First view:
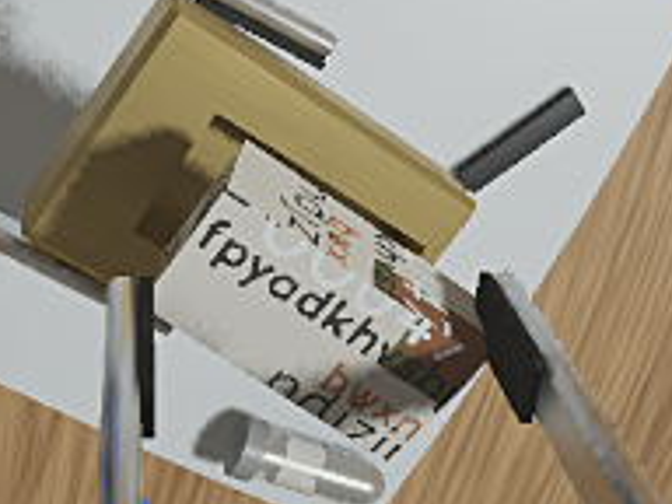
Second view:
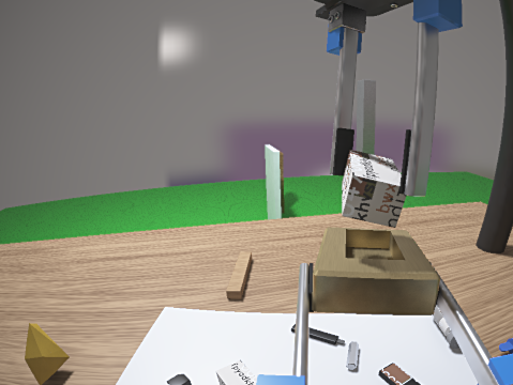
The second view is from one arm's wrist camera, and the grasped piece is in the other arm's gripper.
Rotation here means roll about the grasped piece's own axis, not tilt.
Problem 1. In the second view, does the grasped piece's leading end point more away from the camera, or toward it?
away
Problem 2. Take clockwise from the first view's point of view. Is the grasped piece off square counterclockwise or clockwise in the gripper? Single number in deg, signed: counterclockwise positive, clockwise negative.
-31
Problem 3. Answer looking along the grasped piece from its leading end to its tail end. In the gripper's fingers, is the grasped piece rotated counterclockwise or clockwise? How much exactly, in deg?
counterclockwise, 31°
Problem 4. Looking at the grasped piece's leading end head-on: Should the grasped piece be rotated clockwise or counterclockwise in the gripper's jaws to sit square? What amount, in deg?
clockwise, 31°
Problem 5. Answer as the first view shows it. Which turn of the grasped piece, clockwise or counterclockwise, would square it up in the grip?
counterclockwise
